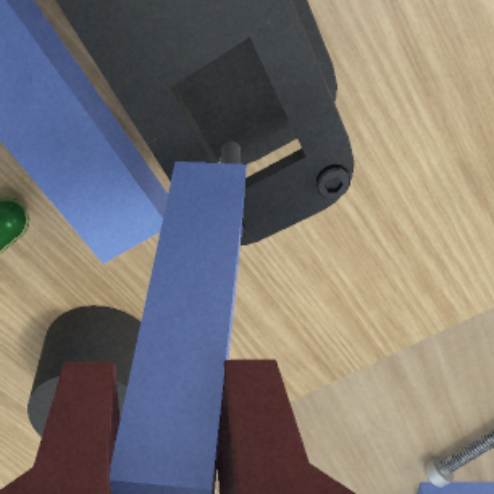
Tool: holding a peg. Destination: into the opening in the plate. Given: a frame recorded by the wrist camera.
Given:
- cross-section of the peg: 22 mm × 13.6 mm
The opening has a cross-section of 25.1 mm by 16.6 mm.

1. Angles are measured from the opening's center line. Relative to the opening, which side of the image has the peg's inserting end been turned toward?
Right
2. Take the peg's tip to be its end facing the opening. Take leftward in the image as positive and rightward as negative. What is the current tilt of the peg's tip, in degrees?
-4.0°
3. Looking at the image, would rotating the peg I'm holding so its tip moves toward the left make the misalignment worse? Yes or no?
No
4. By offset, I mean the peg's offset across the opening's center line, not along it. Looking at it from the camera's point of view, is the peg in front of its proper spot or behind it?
behind
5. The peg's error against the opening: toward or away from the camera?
Away
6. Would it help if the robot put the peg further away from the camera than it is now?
No
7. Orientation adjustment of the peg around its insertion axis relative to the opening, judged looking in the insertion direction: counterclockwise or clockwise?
counterclockwise
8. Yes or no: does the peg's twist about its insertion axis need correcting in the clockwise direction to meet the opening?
No
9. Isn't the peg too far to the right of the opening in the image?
No
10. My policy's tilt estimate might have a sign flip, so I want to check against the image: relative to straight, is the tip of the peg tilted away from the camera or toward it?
The tip is tilted toward the camera.
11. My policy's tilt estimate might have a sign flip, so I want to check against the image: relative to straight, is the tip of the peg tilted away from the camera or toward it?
The tip is tilted toward the camera.
